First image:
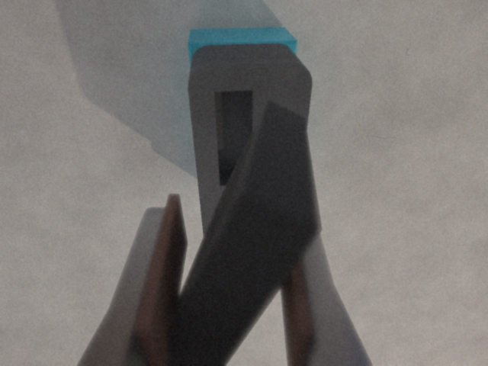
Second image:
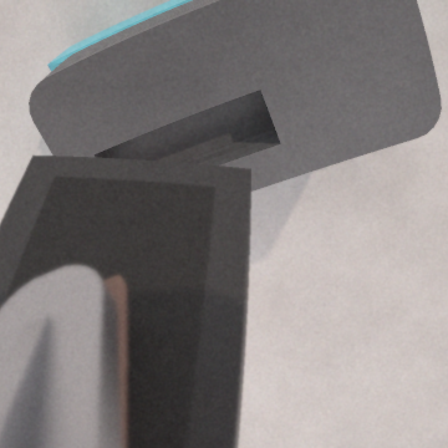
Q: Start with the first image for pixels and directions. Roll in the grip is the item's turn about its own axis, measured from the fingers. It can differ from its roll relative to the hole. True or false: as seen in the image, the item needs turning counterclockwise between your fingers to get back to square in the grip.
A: True

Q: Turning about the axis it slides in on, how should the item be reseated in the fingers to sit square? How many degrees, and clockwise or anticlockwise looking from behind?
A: 25 degrees anticlockwise

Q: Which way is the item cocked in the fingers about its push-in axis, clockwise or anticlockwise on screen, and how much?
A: clockwise, 25°

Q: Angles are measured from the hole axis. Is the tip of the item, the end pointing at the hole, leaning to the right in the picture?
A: Yes

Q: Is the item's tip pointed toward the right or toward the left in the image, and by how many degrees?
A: Toward the right, 11°

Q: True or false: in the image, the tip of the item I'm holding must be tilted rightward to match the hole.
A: False

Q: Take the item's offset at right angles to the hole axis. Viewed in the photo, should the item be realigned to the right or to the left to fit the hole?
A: Left

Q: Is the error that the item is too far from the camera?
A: No

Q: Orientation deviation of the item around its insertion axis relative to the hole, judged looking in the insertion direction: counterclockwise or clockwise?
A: clockwise

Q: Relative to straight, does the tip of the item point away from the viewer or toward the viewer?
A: away

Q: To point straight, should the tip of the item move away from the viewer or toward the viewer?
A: toward

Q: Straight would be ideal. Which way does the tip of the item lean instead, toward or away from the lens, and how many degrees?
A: Away from the lens, 12°
